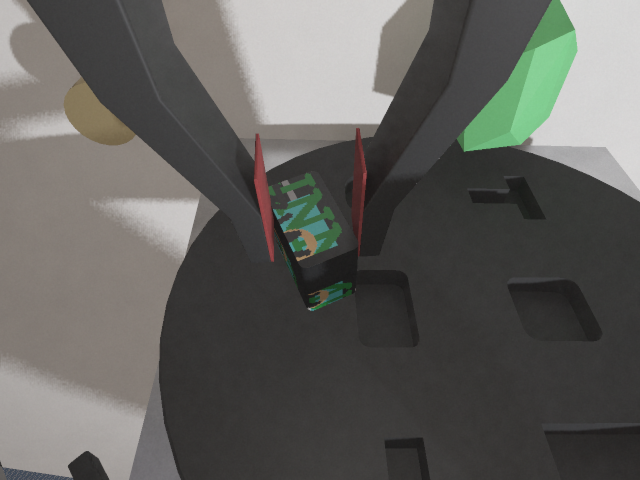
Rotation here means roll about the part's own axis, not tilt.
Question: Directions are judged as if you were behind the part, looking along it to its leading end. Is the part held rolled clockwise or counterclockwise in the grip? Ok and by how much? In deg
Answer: Counterclockwise, 20°
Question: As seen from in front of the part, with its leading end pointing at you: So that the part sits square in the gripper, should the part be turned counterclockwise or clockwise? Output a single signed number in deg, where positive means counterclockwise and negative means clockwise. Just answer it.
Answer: 20
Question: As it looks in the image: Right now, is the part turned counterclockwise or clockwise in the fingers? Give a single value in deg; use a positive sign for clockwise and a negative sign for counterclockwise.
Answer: -20
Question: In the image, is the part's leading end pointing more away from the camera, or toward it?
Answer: Away
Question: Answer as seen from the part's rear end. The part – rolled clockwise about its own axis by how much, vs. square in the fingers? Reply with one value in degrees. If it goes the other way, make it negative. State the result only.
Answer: -20
